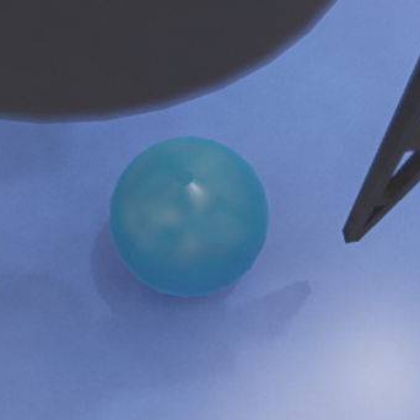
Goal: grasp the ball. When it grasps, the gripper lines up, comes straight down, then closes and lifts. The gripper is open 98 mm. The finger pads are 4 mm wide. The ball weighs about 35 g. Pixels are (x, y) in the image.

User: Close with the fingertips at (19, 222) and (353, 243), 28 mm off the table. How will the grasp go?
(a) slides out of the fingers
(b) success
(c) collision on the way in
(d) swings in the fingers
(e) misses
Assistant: b
